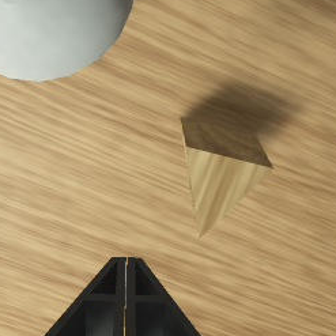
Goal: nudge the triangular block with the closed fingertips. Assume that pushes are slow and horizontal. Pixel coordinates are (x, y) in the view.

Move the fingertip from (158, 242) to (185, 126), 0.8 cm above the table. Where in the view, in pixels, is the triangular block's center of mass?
(213, 168)

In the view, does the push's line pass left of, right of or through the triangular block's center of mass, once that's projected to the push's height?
Left of it

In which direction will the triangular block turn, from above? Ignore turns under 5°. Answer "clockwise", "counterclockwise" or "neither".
clockwise
